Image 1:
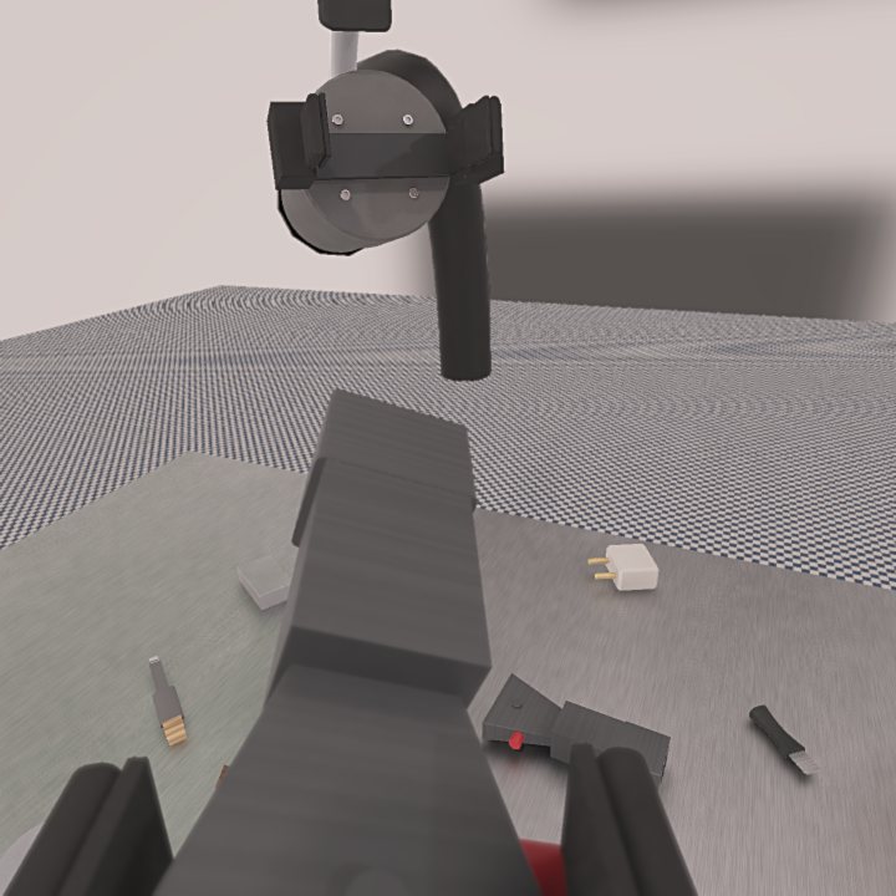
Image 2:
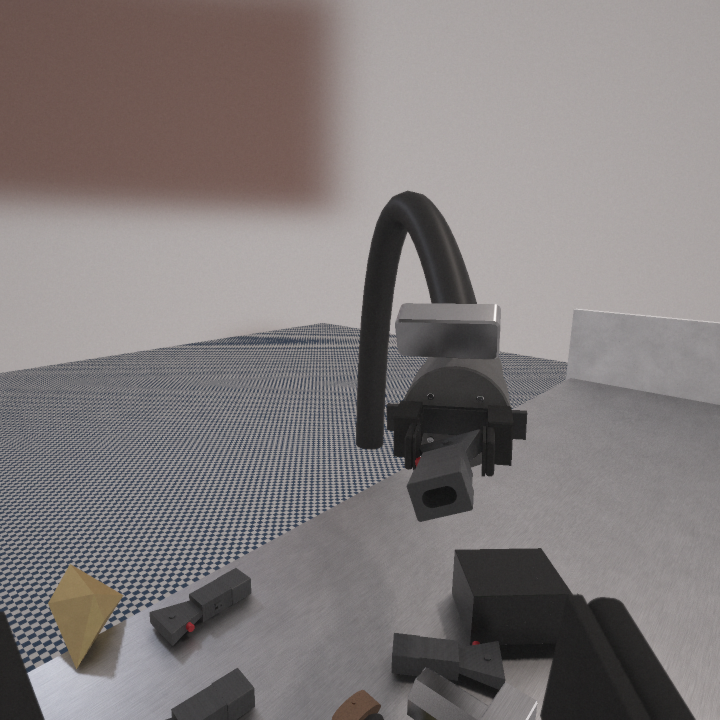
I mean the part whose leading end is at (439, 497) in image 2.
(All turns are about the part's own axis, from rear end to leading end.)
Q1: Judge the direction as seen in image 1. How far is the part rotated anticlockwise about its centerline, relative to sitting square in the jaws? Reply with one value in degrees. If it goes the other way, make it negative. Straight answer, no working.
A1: -19.3
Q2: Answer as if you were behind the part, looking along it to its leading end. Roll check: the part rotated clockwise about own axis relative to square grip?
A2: yes
